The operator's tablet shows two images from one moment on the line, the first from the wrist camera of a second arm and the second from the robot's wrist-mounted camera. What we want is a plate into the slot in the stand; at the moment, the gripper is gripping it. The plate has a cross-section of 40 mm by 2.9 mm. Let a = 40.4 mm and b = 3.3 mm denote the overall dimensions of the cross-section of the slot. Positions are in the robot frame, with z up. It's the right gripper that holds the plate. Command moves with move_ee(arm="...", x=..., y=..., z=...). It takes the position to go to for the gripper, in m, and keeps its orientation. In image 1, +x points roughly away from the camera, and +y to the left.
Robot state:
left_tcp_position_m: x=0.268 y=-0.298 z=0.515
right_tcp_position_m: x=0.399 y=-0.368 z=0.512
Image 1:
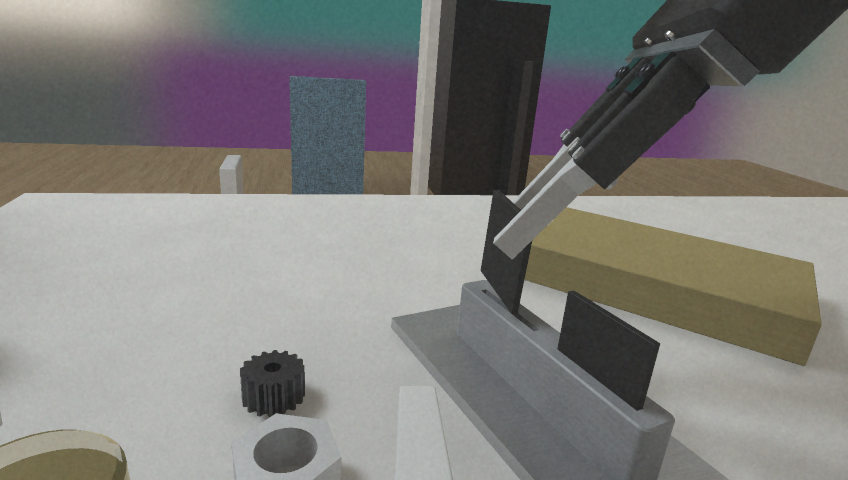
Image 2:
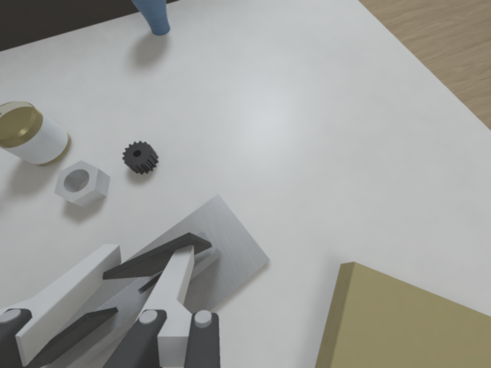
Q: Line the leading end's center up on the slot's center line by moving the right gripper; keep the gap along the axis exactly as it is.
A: move_ee(arm="right", x=0.390, y=-0.373, z=0.512)
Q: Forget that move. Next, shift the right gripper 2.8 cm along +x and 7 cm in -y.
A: move_ee(arm="right", x=0.427, y=-0.438, z=0.512)
